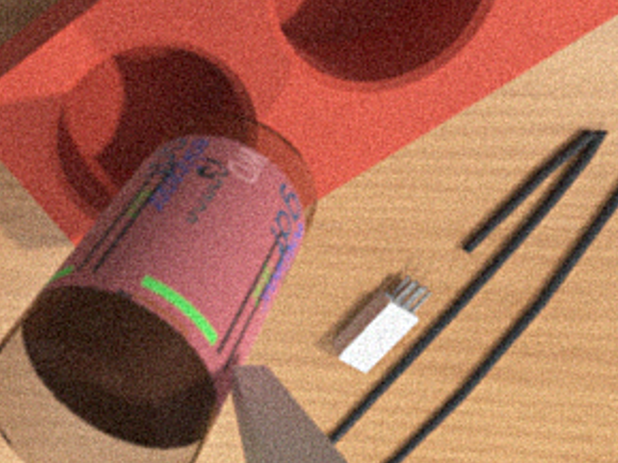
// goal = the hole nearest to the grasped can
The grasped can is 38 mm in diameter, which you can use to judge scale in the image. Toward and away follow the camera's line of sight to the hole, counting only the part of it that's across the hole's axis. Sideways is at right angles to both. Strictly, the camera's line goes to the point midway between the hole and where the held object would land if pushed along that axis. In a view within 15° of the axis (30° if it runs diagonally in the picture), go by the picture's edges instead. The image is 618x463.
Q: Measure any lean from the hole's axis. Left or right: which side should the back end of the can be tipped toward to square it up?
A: Right

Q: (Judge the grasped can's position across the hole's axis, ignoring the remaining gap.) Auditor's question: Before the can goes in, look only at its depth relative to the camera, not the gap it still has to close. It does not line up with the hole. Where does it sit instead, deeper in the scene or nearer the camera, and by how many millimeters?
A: Deeper in the scene, 8 mm

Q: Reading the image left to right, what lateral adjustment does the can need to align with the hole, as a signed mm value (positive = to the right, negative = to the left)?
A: -15 mm

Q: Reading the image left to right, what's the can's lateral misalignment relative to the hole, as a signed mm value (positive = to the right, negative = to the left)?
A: +15 mm

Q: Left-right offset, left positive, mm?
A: -15 mm
